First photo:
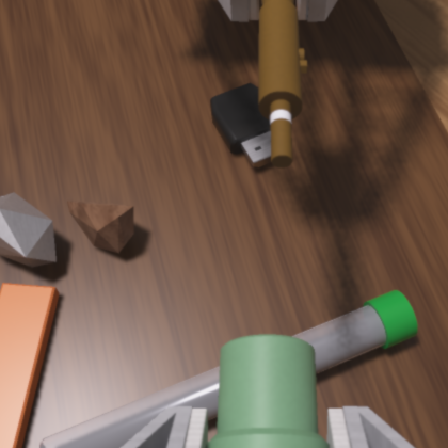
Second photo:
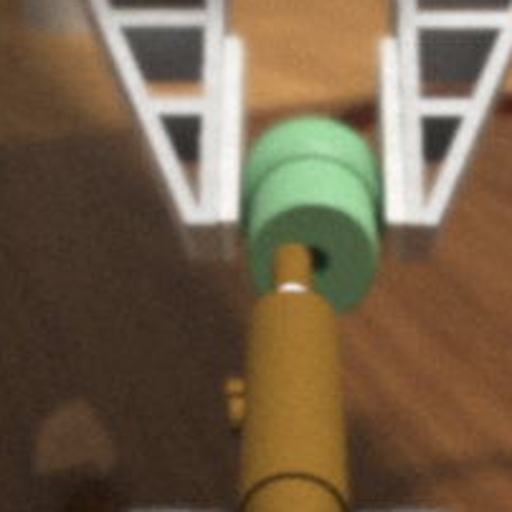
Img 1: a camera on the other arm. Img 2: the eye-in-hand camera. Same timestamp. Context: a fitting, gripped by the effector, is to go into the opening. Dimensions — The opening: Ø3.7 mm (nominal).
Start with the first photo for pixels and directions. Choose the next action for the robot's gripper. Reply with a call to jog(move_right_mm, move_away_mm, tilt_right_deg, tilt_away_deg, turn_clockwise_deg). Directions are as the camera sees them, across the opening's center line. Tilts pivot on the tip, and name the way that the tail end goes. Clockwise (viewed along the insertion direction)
jog(-2.5, 12.1, 0, -4, 0)
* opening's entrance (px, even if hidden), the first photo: (267, 349)
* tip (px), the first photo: (281, 161)
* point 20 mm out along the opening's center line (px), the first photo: (267, 235)
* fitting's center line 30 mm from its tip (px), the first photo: (278, 37)
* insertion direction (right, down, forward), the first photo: [0.00, 0.85, -0.53]
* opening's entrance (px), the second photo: (312, 261)
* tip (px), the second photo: (291, 260)
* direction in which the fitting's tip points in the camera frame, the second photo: [-0.02, -0.32, 0.95]
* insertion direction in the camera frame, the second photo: [-0.01, -0.26, 0.96]
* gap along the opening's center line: 26.8 mm
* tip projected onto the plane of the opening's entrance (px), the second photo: (291, 157)
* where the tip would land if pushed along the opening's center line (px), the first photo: (284, 321)
